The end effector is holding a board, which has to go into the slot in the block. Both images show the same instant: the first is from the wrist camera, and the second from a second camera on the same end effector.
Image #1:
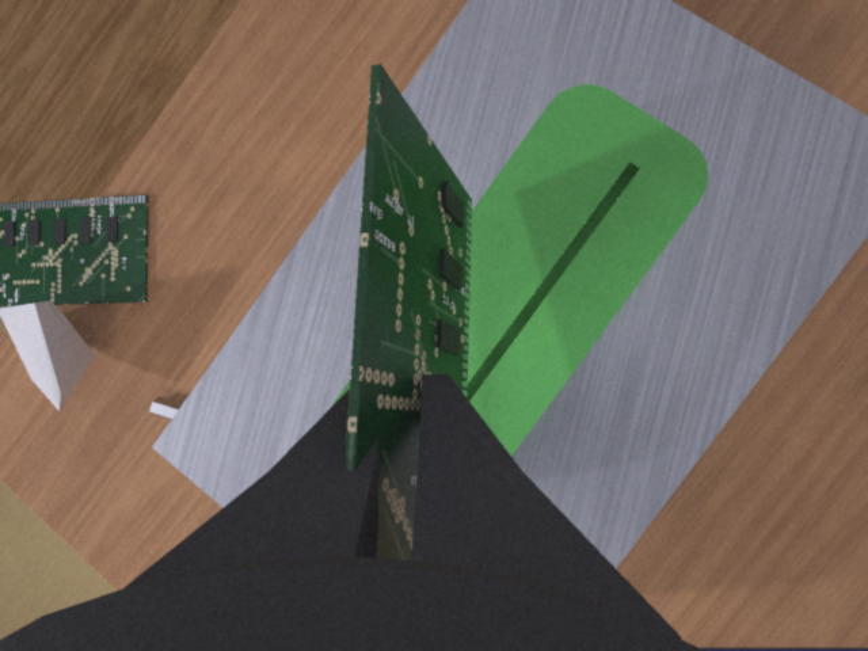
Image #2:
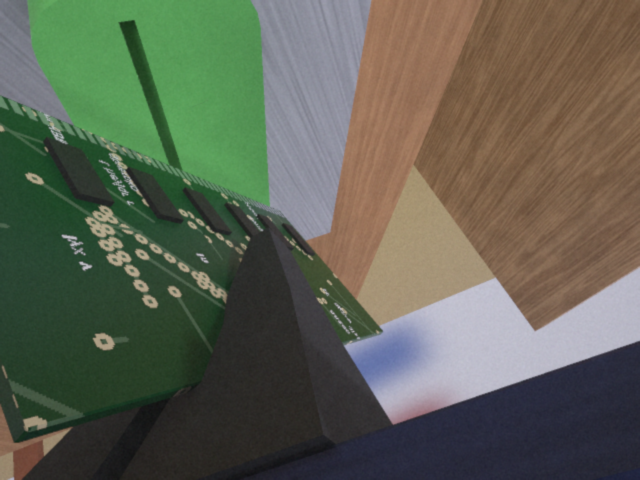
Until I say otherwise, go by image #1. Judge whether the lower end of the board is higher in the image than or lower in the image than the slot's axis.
lower
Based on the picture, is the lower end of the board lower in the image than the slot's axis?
yes
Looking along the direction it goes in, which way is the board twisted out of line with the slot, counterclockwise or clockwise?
It's twisted 36.1° counterclockwise out of line.
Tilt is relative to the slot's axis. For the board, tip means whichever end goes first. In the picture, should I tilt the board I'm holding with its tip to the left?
Yes
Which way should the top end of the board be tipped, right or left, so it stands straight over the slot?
It should be tipped right.
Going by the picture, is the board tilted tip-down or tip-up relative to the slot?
tip-down
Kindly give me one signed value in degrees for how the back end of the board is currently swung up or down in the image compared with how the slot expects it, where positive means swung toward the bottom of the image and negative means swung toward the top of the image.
-8.3°
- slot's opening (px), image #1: (516, 326)
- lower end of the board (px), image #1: (463, 401)
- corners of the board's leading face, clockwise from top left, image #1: (465, 210), (472, 209), (461, 624), (454, 623)
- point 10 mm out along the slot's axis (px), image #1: (517, 325)
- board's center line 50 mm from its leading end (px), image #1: (362, 386)
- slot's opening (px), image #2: (182, 186)
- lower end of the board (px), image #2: (174, 170)
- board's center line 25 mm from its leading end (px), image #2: (231, 246)
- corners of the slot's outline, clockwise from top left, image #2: (120, 28), (136, 26), (212, 262), (204, 265)
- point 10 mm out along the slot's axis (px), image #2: (190, 212)
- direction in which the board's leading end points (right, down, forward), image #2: [-0.61, -0.69, 0.39]
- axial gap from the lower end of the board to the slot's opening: 13 mm
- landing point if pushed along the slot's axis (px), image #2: (162, 132)
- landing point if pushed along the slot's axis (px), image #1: (468, 395)
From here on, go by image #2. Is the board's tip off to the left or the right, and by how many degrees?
The left, 14.2°
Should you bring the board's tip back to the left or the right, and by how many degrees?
The right, 14.2°
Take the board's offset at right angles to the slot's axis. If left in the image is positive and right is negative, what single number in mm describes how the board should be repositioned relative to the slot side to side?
-1 mm
